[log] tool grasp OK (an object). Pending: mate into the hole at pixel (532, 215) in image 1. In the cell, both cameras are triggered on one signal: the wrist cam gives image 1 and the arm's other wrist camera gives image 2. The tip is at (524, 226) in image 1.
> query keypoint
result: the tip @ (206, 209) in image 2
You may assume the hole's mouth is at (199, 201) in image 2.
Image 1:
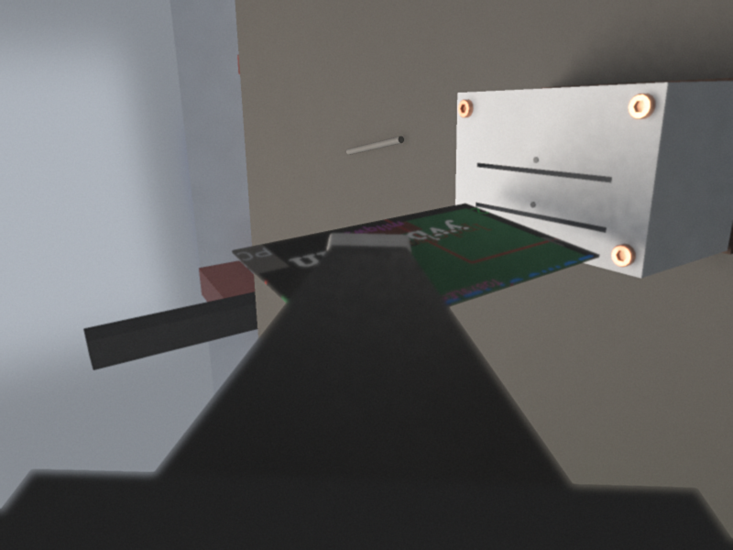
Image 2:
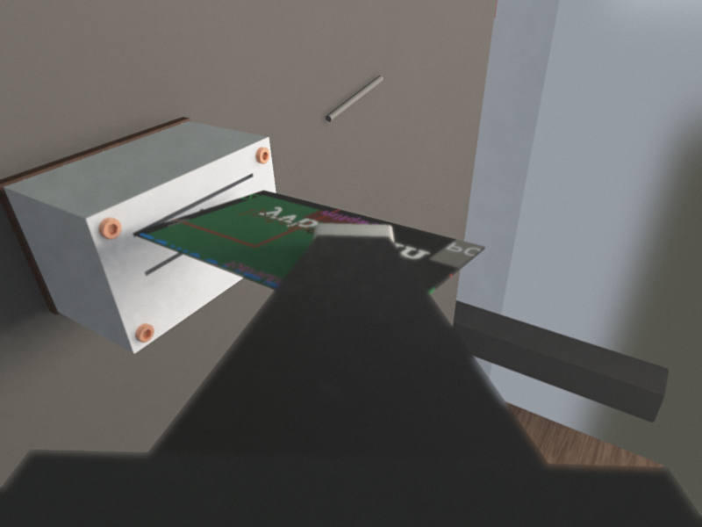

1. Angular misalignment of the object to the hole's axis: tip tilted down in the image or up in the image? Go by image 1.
up
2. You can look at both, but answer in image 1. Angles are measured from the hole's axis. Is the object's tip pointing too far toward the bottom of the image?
No
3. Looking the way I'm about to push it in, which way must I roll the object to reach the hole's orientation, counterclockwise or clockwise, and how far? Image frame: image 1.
Counterclockwise, 8°.
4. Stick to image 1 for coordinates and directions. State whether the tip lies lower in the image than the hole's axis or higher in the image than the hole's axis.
lower
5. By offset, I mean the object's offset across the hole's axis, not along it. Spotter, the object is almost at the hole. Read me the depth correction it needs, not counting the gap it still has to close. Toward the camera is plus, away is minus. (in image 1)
-4.6 mm
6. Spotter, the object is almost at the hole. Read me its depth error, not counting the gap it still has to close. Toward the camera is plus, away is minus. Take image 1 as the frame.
+4.6 mm
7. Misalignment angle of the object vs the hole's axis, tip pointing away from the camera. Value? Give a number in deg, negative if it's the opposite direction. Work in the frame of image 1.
+1
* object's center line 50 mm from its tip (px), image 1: (397, 259)
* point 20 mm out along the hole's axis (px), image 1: (488, 224)
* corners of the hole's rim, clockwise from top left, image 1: (476, 202), (604, 226), (603, 232), (476, 206)
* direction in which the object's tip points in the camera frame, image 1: [0.84, -0.22, 0.50]
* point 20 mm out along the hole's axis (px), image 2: (241, 214)
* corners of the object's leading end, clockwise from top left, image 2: (137, 231), (260, 190), (260, 192), (137, 233)
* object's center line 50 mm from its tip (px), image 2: (326, 246)
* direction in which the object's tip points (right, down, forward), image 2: [-0.82, -0.27, 0.51]
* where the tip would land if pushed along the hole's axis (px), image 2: (186, 203)
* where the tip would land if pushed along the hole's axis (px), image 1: (545, 222)
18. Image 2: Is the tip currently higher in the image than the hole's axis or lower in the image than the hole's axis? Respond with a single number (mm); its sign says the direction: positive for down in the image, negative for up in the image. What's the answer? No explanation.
+1.9
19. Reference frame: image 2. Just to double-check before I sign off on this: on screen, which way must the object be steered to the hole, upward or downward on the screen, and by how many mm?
Upward, 1.9 mm
